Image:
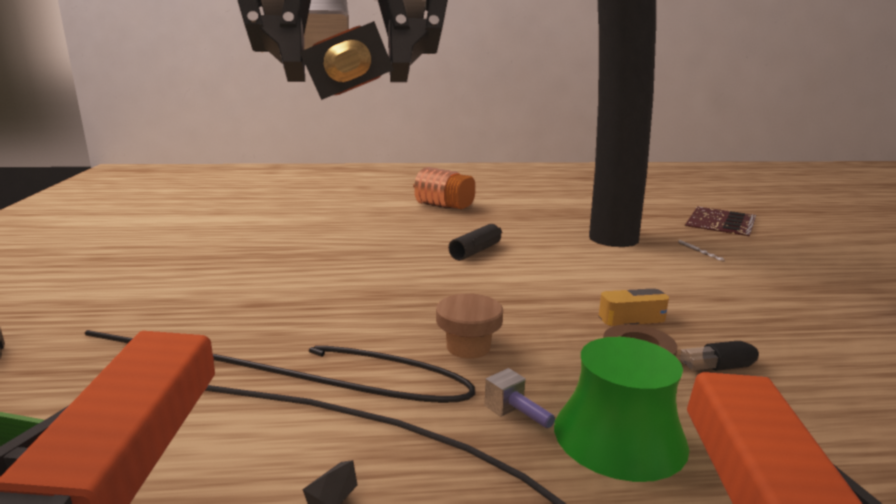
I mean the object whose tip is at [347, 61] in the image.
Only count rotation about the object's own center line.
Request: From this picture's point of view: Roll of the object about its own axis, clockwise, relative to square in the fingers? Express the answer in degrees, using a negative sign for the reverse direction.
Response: -22
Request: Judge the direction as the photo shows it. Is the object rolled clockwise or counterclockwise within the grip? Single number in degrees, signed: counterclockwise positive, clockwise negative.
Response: 22
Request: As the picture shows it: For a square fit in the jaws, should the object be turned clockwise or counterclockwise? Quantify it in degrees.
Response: clockwise, 22°
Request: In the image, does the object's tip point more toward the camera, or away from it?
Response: toward
